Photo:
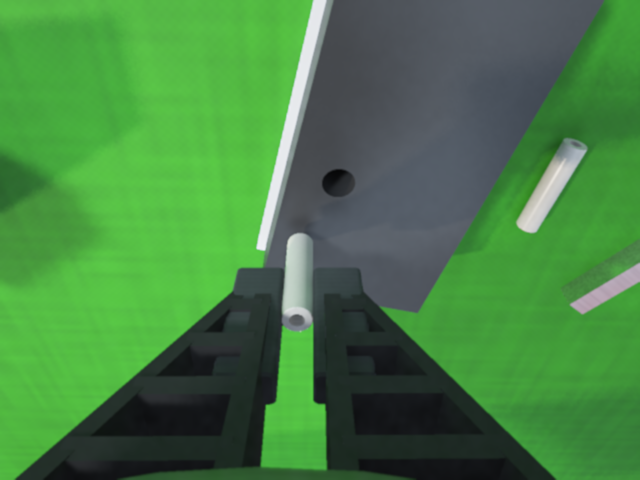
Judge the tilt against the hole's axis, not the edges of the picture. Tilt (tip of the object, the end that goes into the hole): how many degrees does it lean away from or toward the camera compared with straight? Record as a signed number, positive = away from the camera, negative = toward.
8.3°
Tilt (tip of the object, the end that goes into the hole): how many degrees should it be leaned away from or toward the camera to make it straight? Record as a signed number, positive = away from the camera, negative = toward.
-8.3°
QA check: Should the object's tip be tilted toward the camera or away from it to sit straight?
The tip should be tilted 8.3° toward the camera.
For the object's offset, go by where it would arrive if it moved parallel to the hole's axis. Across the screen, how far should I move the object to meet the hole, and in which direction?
9.2 mm to the right
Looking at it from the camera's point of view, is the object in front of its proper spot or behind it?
behind
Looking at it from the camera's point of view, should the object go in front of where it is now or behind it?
front
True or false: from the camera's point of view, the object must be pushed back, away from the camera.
False
